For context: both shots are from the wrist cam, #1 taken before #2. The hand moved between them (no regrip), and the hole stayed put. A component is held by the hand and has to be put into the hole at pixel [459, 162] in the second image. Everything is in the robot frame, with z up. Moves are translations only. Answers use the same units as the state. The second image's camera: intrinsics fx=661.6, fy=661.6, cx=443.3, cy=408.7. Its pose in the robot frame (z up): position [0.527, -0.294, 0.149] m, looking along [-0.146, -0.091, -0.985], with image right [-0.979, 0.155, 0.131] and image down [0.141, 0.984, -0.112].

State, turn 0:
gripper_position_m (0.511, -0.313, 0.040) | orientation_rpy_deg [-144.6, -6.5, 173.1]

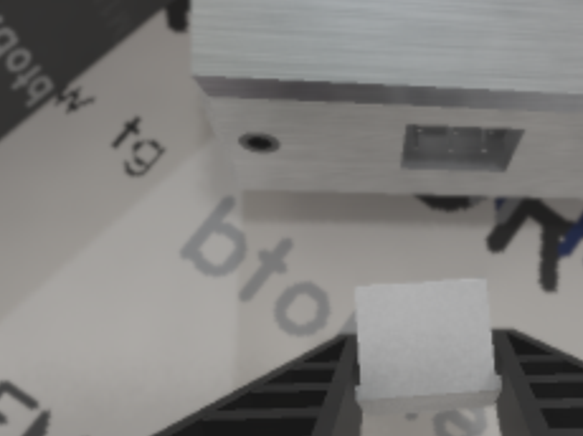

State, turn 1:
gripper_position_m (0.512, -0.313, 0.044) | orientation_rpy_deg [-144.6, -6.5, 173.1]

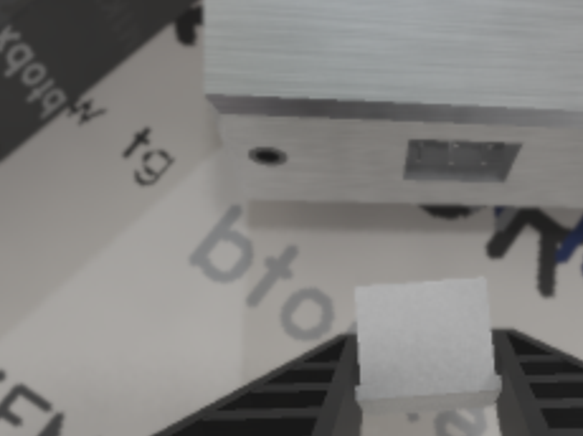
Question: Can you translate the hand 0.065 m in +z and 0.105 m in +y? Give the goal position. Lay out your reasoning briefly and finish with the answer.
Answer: Now at (0.512, -0.313, 0.044)
Move by (0.000, 0.105, 0.065)
x: 0.512 + 0.000 = 0.512
y: -0.313 + 0.105 = -0.208
z: 0.044 + 0.065 = 0.109
=> (0.512, -0.208, 0.109)
